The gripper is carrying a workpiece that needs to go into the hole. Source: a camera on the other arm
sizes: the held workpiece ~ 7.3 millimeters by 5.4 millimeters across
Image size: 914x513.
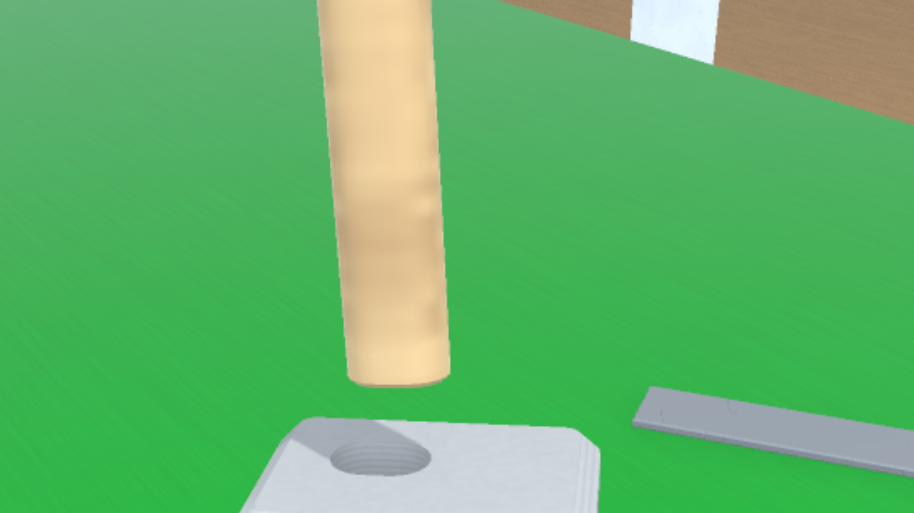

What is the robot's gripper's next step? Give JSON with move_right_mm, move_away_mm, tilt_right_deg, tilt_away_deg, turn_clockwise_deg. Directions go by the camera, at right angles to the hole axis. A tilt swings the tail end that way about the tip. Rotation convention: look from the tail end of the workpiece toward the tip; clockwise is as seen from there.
{"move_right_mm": -1.6, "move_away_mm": 1.1, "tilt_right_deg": 2, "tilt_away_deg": -6, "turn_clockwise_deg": -3}
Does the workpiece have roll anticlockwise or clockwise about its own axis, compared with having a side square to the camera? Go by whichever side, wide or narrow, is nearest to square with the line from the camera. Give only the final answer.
Clockwise
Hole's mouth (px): (380, 458)
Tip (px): (399, 378)
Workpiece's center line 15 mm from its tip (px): (384, 161)
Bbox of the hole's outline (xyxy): [330, 441, 431, 476]
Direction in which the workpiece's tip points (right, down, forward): [0.06, 0.94, 0.35]
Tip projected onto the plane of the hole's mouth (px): (403, 463)
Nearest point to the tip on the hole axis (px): (376, 373)
